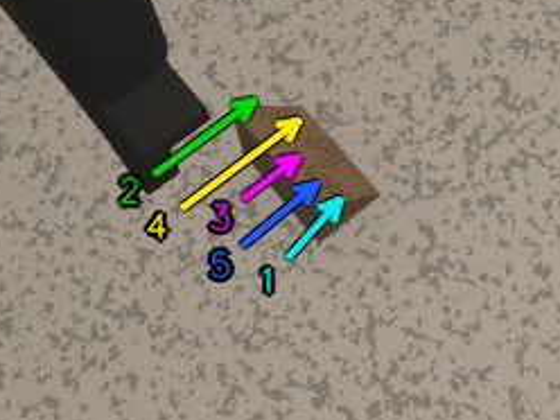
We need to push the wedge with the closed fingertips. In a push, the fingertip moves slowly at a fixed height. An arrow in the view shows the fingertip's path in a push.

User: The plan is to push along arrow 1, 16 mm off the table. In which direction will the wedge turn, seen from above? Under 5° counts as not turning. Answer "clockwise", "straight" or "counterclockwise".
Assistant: counterclockwise
